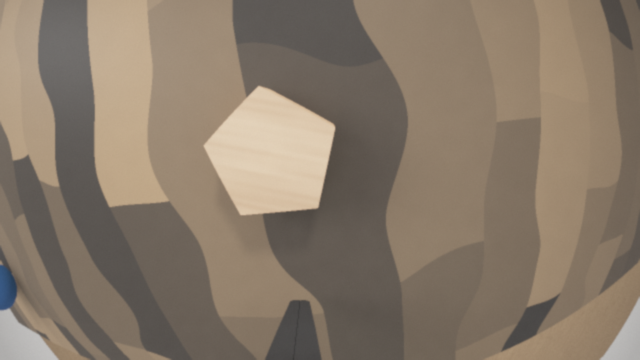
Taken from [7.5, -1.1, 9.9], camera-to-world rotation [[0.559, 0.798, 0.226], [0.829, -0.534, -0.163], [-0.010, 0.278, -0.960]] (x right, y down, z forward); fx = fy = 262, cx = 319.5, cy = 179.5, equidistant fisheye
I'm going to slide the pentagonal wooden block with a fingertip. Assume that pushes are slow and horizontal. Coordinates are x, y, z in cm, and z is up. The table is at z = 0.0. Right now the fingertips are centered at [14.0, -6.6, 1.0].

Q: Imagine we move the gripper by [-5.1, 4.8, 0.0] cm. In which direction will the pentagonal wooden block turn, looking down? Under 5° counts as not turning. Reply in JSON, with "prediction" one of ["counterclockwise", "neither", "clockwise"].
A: {"prediction": "counterclockwise"}

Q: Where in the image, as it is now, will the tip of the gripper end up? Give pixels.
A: [326, 150]

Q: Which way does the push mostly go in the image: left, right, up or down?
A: up

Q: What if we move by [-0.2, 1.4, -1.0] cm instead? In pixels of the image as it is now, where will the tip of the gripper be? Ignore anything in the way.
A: [323, 277]
